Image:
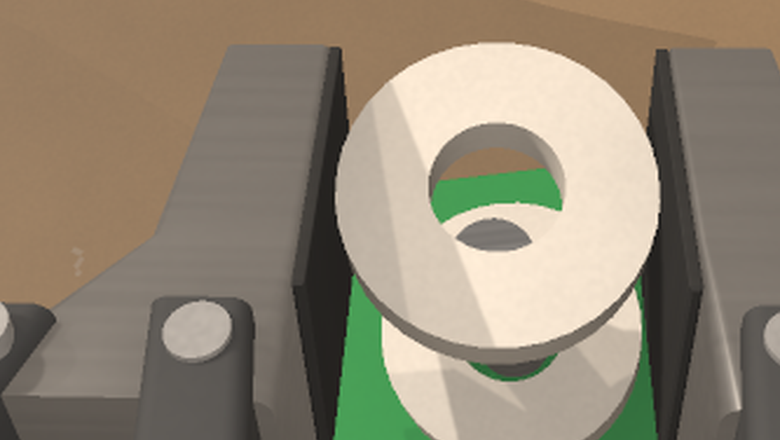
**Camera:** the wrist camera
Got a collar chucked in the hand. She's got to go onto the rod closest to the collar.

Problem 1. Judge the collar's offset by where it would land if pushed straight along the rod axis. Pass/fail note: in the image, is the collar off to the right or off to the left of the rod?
Off to the right
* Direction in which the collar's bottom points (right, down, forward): [0.03, 0.50, 0.87]

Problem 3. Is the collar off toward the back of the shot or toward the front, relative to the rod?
Toward the back

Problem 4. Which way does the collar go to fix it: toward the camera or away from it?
Toward the camera, 2.6 mm.
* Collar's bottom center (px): [496, 208]
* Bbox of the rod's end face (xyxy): [447, 218, 536, 303]
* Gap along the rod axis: 5.3 mm

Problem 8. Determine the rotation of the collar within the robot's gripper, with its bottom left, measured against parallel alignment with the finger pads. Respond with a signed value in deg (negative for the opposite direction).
0.0
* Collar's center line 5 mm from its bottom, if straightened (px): [491, 187]
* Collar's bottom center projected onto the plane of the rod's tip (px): [501, 229]

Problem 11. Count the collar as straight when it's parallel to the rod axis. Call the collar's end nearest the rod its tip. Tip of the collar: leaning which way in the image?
Left

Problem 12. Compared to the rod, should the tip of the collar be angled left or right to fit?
Right.
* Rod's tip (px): [491, 260]
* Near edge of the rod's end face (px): [502, 302]
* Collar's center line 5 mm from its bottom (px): [496, 187]
